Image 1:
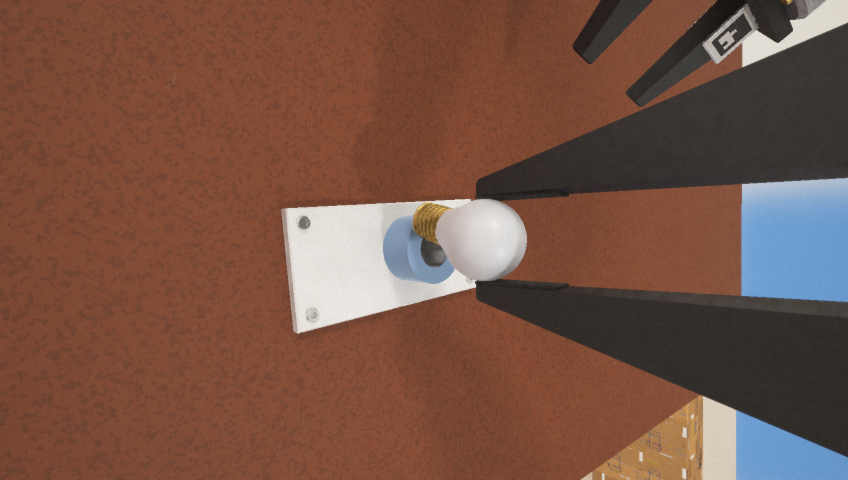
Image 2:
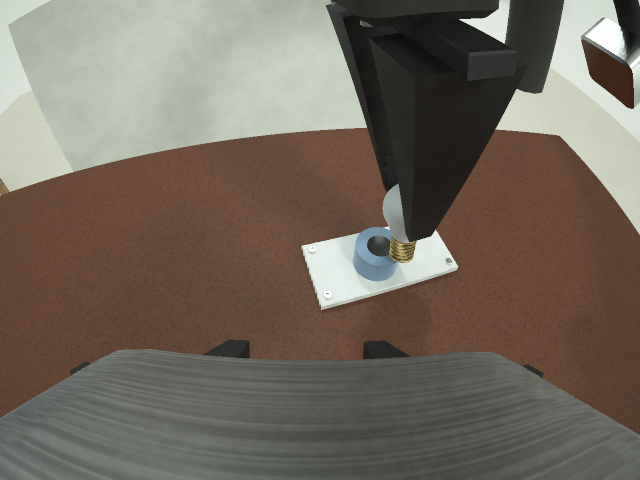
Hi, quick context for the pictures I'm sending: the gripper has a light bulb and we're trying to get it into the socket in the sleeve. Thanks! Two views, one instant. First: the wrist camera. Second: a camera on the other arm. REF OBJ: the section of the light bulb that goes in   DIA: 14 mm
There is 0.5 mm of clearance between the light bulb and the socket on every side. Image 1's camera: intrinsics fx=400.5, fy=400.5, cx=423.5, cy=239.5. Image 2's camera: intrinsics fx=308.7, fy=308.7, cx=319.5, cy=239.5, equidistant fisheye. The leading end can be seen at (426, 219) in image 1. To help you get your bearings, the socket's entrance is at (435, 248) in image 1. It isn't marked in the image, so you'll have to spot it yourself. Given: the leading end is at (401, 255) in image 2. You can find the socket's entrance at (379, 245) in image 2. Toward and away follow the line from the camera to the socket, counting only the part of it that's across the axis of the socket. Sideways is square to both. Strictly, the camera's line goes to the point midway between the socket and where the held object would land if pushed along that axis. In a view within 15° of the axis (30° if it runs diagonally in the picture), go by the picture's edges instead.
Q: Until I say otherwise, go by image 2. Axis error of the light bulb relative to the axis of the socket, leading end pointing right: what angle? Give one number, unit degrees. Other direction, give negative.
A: 8
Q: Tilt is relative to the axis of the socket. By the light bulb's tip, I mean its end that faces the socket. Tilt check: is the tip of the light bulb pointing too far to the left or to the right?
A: right
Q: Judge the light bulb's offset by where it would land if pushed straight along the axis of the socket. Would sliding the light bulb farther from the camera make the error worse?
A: No
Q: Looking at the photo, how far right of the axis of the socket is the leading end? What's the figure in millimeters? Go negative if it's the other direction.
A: 13
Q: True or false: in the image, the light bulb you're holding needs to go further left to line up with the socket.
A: True
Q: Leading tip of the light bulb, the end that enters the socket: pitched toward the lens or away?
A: Toward the lens
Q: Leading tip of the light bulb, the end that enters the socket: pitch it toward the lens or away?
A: Away
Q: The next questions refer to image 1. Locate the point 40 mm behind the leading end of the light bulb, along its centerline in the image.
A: (508, 248)
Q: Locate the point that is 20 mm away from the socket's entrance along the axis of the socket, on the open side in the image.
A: (472, 249)
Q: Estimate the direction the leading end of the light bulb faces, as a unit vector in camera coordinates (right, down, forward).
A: [-0.62, -0.25, 0.75]
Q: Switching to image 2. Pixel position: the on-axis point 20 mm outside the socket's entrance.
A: (386, 222)
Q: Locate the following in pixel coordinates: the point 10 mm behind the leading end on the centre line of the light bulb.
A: (403, 240)
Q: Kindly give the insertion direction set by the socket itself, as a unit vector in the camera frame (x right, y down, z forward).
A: [-0.02, 0.61, 0.79]
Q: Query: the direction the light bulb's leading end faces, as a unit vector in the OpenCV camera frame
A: [0.02, 0.79, 0.61]
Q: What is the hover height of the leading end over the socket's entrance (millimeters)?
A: 4 mm
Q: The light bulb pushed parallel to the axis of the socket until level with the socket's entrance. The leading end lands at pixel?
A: (399, 259)
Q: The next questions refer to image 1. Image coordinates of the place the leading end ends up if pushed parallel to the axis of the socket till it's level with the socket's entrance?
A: (419, 220)
